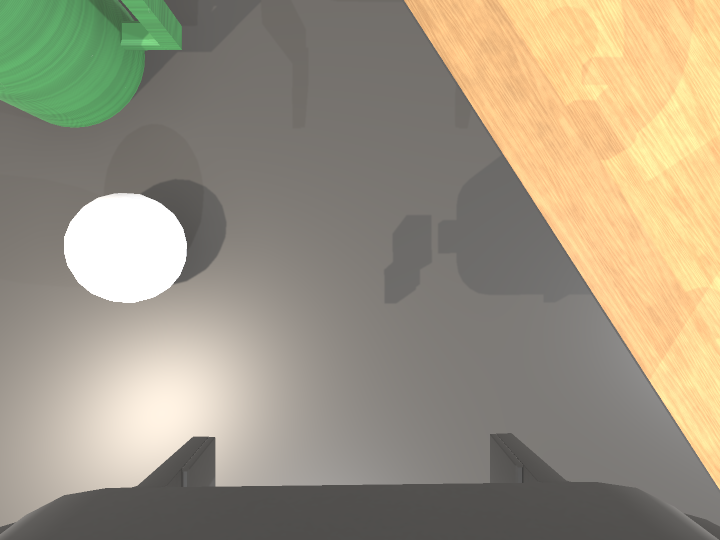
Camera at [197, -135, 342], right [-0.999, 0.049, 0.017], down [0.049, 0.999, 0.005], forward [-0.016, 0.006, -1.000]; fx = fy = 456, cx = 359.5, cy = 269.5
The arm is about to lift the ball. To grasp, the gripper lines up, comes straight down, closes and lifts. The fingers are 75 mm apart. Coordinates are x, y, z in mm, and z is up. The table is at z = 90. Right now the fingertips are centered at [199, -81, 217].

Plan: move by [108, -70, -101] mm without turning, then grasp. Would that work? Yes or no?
Yes
